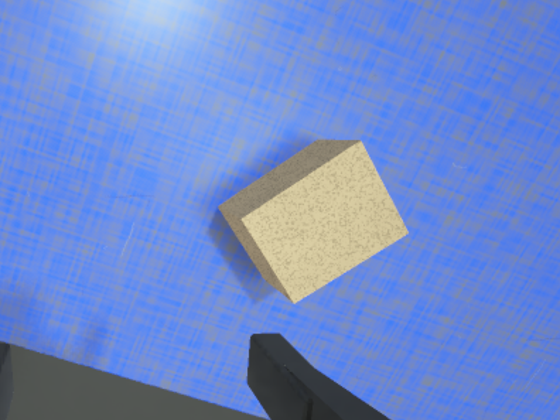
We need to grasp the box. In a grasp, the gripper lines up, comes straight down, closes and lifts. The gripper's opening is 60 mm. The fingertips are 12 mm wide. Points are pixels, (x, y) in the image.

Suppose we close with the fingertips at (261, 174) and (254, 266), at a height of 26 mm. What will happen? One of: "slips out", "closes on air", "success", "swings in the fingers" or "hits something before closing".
hits something before closing
